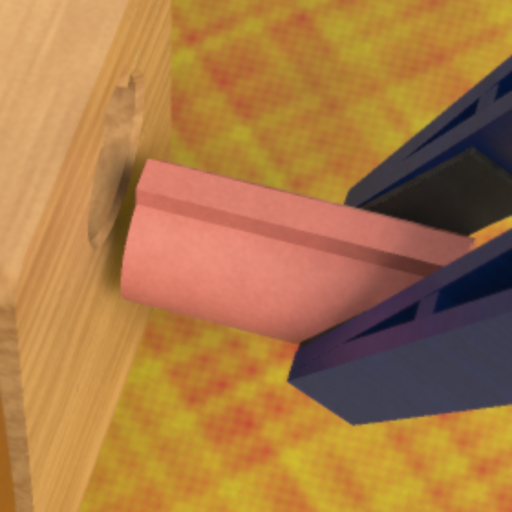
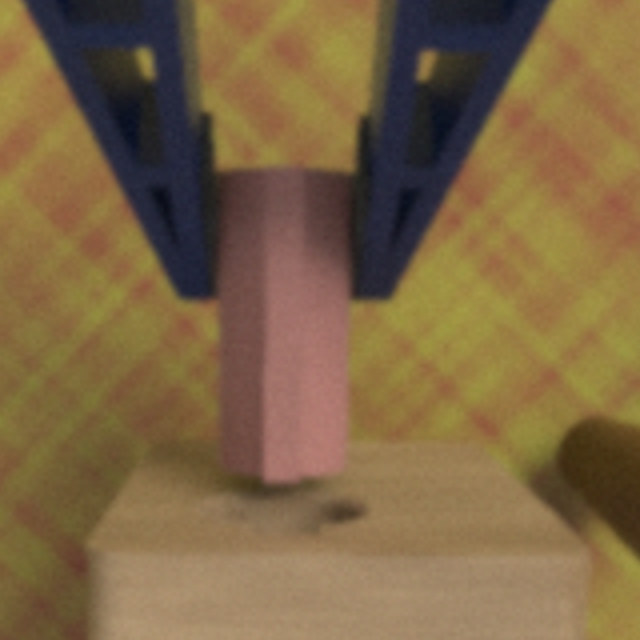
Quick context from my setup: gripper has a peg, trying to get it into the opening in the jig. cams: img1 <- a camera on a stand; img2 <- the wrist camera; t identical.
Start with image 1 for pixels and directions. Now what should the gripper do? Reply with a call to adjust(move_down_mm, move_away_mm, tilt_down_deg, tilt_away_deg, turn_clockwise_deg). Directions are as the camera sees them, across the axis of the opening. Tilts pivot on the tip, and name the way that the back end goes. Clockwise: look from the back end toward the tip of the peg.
adjust(-7.8, -11.6, 0, 0, 0)
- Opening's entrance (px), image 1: x=117, y=159
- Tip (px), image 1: x=142, y=229
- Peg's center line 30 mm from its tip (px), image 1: x=369, y=287
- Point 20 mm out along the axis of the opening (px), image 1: x=272, y=198
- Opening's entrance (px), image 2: x=282, y=507
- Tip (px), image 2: x=282, y=464
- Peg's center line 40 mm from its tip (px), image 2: x=285, y=183
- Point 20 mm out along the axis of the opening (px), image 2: x=283, y=357
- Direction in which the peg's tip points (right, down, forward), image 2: [-0.01, 0.99, 0.13]
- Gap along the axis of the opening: 3.2 mm
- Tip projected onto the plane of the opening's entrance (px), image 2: x=282, y=486
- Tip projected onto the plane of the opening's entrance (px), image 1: x=118, y=223
